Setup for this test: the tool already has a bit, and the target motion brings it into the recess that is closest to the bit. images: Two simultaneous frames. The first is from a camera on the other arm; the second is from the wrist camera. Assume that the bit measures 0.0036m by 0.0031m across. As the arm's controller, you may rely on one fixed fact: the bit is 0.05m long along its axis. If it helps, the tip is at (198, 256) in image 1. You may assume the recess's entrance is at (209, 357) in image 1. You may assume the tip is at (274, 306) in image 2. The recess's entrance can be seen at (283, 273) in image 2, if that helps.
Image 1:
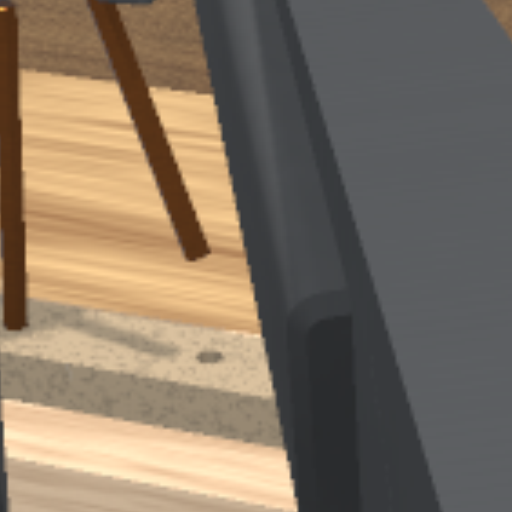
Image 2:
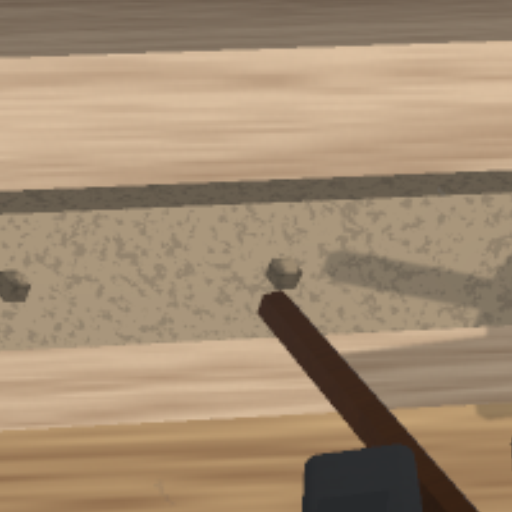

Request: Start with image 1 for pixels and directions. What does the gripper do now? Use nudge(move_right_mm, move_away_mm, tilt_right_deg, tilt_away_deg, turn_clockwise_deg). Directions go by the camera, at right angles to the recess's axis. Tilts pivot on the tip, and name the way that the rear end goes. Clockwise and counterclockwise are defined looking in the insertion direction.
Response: nudge(1.3, 3.2, 20, -8, 4)
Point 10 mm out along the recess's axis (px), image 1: (209, 287)
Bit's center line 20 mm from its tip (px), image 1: (142, 112)
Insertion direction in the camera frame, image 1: [0.02, 0.95, 0.31]
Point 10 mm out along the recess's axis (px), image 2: (279, 314)
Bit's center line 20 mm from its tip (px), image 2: (354, 400)
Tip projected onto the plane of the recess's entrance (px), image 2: (282, 242)
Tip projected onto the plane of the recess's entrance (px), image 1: (199, 369)
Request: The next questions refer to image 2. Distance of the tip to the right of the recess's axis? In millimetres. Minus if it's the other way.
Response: -0.5
